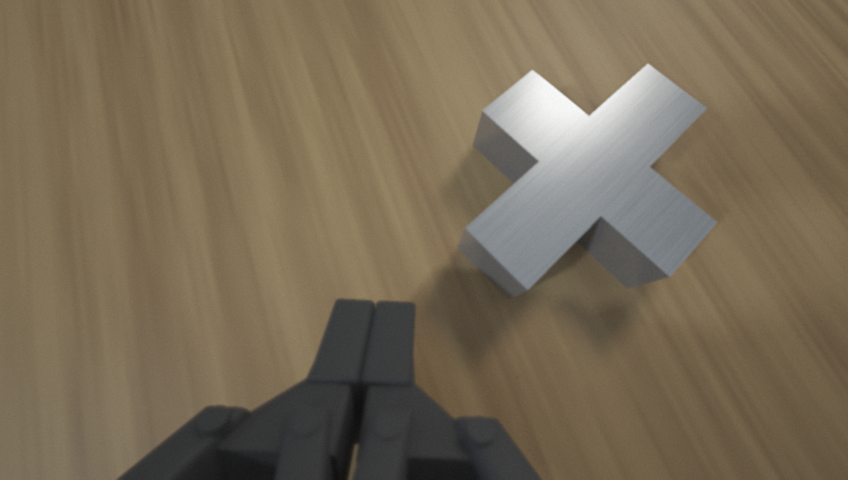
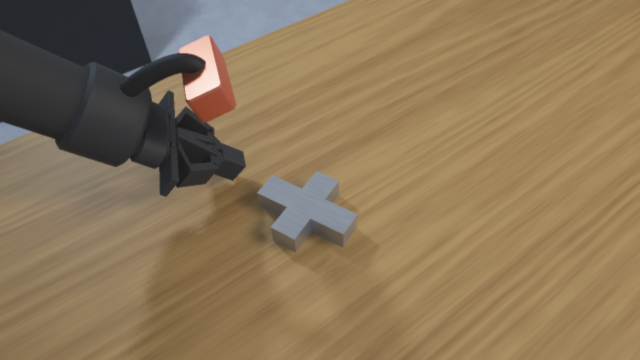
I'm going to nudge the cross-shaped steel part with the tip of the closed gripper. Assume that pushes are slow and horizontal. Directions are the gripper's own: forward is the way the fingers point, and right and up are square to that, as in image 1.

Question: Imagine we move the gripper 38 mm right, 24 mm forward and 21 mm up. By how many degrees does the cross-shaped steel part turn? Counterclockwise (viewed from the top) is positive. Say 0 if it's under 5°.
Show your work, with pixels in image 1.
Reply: The push goes from (376, 331) to (516, 224).
In image 1, it goes mostly right.
The center of mass is at (579, 179). Projected to the push's height, it's at (587, 171).
The push's line passes through the center of mass.
Pushing right, through the center of mass, slides it with almost no turn.
Answer: 0
